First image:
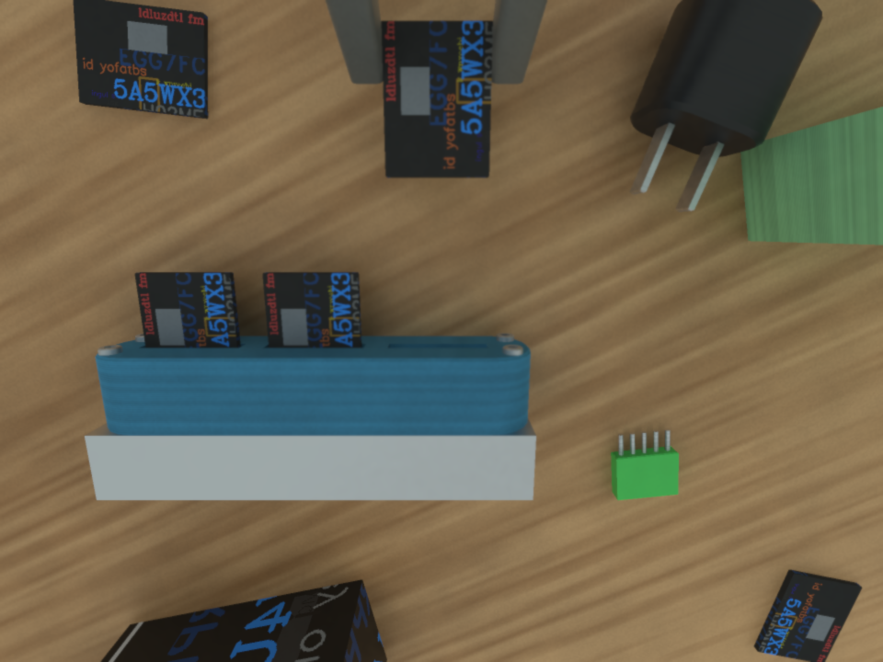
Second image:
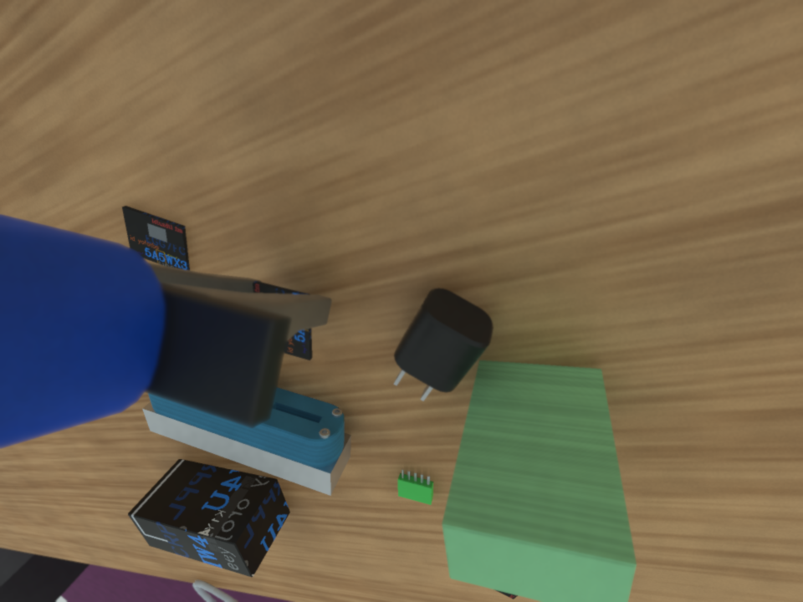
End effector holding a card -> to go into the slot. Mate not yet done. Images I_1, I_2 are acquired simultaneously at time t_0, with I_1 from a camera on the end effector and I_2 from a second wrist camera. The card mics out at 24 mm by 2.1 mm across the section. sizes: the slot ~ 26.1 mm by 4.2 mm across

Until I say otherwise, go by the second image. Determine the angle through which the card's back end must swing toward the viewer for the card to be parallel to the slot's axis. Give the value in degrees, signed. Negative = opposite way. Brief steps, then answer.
If it were straight, the card would be seen about 51° from end-on
It's seen about 51° from end-on
Its back end leans 51 - 51 = 0°
Final answer: 0

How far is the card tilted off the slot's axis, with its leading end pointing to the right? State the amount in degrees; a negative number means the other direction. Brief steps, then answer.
Leading end at (286, 352)
30 mm back along its center line: (281, 292)
If it were straight, that would be at (281, 292)
The difference has a component of 0.0 px to the right
At about 2.66 px/mm, that's 0.0 / 2.66 = 0.0 mm
Its back end leans asin(0.0 / 30) = 0° that way
Final answer: 0

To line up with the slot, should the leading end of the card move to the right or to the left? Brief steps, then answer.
Leading end at (286, 352), slot at (296, 412)
Gap along the axis ≈ 41.8 mm
Pushed straight in, it lands at (291, 419)
Its miss has a component of 5.7 px to the left
Scale that way ≈ 2.13 px/mm
Offset = 5.7 / 2.13 = 2.7 mm
Final answer: right
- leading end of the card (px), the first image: (437, 177)
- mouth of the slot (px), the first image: (437, 345)
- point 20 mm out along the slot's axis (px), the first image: (437, 269)
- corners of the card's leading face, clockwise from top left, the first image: (385, 176), (489, 176), (488, 177), (386, 177)
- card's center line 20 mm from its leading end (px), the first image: (437, 83)
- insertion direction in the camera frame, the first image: [0.00, 0.98, 0.22]
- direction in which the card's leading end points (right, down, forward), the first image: [0.00, 0.98, 0.22]
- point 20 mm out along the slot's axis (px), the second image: (294, 382)
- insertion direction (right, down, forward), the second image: [-0.09, 0.85, 0.52]
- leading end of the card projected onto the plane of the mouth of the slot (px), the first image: (437, 350)
